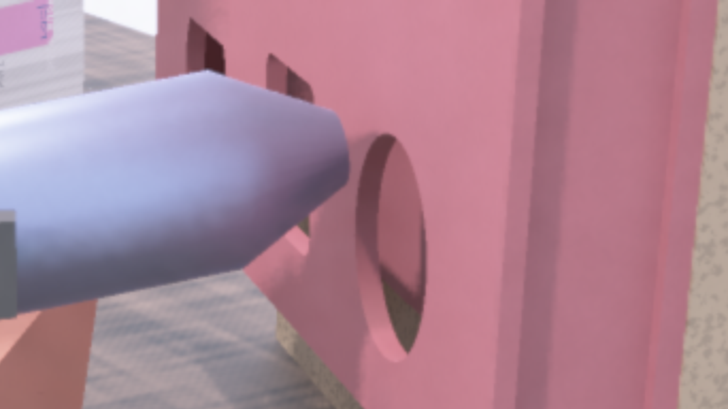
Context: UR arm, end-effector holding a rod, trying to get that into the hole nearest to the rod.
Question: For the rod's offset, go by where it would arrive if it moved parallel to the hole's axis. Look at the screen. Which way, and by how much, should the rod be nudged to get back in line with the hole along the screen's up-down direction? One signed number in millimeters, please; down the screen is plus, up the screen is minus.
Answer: +11 mm

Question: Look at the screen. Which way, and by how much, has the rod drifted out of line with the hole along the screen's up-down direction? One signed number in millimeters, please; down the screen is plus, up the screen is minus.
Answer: -11 mm

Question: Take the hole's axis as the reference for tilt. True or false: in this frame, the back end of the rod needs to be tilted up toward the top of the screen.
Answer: True

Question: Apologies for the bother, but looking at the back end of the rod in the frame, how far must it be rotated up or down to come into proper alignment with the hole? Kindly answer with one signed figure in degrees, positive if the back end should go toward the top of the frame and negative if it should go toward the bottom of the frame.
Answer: +8°

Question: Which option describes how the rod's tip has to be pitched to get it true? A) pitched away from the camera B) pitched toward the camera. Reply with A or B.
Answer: A

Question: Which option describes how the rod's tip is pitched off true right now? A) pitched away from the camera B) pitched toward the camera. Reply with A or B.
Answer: B
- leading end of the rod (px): [337, 147]
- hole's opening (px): [389, 248]
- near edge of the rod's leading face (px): [347, 146]
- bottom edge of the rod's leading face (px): [344, 185]
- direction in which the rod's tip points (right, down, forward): [0.97, -0.21, 0.12]
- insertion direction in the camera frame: [0.98, -0.08, 0.18]

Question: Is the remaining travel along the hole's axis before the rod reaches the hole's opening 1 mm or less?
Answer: no
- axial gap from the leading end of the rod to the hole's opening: 0.006 m
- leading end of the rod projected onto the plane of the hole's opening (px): [385, 145]
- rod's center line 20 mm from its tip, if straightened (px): [163, 157]
